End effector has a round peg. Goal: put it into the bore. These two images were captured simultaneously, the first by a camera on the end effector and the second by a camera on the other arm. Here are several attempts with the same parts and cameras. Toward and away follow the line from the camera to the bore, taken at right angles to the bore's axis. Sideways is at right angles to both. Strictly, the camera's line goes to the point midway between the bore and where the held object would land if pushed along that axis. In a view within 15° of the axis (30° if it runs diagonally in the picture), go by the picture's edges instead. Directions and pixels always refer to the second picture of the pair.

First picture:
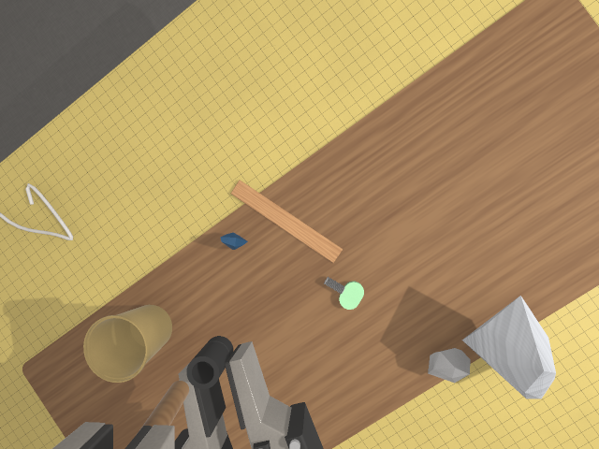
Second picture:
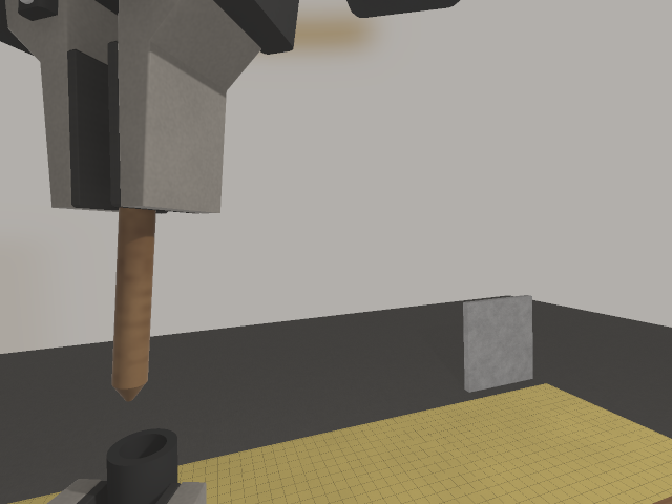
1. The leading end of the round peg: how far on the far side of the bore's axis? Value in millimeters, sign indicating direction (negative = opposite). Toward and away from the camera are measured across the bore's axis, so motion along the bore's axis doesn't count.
3.2
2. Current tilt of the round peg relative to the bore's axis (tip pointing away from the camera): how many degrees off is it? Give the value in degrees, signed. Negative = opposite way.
3.4
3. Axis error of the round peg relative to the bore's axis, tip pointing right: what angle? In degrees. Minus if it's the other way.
-3.2
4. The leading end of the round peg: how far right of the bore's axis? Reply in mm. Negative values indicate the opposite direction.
-2.6
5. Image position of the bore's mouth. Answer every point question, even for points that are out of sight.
(143, 445)
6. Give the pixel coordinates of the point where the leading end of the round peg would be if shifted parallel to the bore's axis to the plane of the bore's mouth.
(130, 441)

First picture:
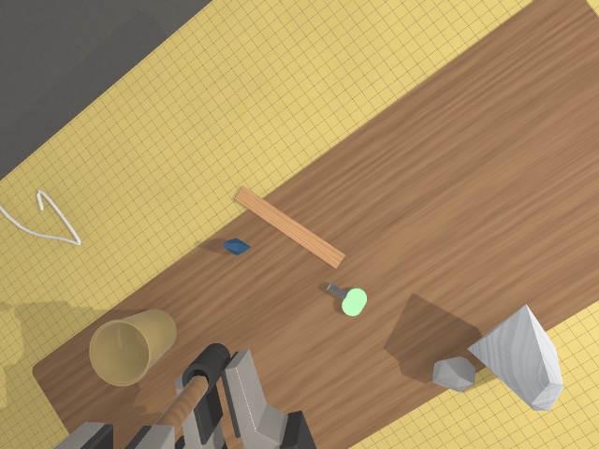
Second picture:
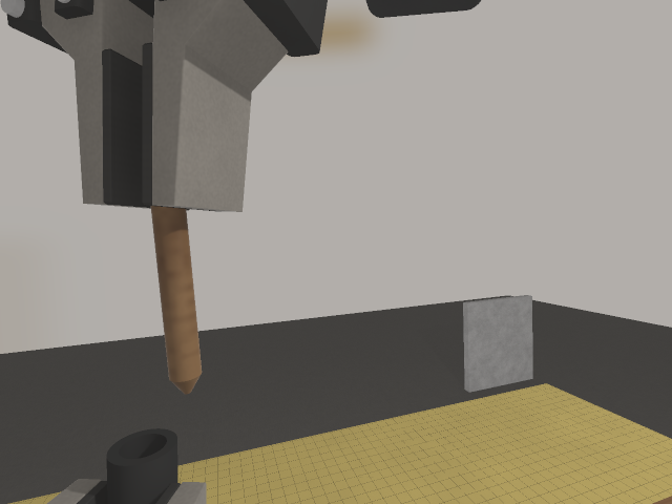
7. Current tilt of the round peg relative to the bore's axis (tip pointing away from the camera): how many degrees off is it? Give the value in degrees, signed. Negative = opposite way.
0.8
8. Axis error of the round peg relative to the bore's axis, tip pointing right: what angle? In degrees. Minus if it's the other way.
4.5
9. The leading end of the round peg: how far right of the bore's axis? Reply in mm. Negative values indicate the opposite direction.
9.2
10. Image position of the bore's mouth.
(143, 445)
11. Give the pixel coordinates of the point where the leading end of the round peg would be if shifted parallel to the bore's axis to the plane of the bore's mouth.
(188, 435)

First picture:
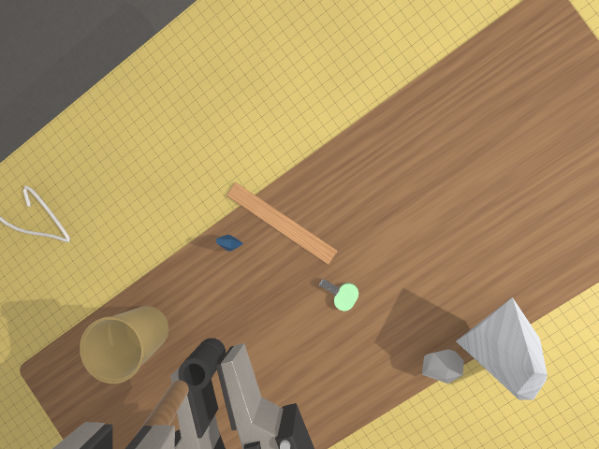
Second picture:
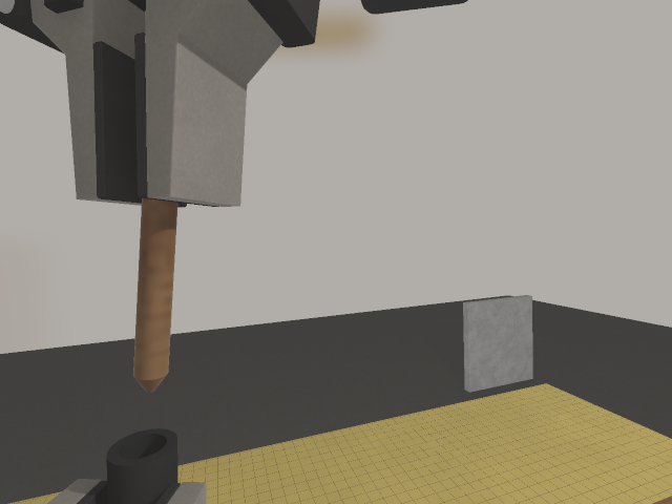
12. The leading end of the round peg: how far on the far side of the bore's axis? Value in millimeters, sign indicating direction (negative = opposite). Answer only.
1.5
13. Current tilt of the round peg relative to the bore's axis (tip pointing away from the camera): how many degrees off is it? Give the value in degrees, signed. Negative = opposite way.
3.7
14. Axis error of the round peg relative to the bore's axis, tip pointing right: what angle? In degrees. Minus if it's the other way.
-3.4
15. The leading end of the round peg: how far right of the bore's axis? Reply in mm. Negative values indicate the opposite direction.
1.5
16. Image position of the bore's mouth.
(143, 445)
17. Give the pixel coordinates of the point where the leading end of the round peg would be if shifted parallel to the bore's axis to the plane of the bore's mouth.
(151, 440)
